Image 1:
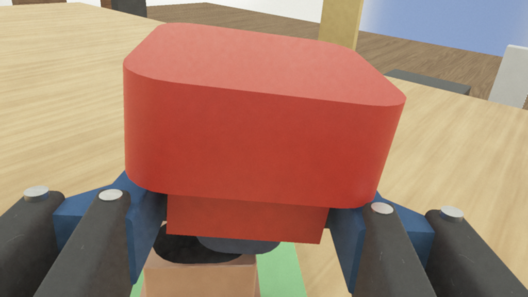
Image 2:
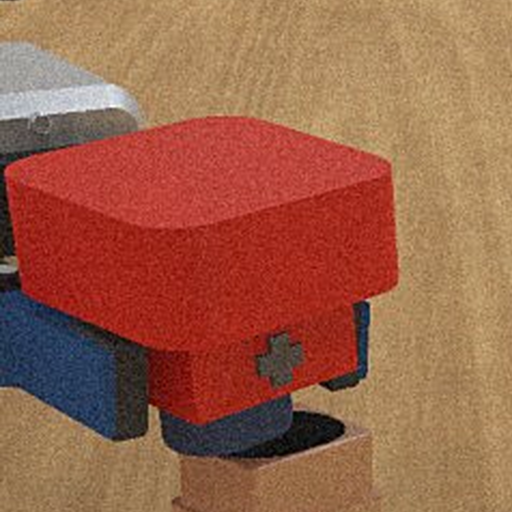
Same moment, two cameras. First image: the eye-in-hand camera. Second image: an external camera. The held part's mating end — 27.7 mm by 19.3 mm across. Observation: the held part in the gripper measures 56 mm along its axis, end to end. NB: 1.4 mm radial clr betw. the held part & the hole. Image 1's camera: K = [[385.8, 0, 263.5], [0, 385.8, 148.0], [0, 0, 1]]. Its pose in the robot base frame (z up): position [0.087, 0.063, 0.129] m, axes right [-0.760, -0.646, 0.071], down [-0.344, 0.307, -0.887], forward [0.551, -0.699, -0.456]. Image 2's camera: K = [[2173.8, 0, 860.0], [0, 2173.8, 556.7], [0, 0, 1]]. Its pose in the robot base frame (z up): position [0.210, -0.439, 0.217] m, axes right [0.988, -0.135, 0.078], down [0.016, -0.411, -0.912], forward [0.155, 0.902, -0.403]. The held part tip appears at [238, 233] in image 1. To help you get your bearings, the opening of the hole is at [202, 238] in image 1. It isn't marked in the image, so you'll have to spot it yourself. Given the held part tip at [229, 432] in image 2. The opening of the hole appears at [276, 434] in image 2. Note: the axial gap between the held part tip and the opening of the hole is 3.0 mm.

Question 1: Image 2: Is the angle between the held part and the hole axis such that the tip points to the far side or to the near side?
Far side
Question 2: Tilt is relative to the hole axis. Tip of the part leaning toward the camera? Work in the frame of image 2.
No
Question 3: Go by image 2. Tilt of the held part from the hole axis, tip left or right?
Right
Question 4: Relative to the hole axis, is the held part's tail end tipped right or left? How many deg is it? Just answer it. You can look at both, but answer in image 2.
3 degrees left
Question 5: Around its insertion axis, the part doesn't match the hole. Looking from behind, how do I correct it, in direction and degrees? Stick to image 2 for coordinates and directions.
Counter-clockwise by 2°
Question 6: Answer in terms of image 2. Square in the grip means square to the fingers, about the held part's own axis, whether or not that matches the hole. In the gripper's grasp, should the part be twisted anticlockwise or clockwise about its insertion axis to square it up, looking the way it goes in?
Clockwise
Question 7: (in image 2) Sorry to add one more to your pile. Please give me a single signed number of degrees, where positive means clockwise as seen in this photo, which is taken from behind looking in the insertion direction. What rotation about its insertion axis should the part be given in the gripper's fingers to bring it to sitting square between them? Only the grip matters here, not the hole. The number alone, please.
3
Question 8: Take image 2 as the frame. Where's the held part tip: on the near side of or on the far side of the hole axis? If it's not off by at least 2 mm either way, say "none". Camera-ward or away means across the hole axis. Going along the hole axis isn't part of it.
Near side
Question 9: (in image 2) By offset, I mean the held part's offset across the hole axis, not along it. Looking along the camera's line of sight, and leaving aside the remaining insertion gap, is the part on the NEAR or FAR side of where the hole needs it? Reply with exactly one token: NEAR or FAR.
NEAR
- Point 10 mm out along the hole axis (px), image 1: [202, 212]
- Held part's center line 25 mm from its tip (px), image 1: [248, 163]
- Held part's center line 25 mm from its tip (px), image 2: [216, 318]
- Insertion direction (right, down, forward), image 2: [-0.08, 0.91, 0.40]
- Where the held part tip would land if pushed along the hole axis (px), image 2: [229, 445]
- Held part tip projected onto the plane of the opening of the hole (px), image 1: [238, 240]
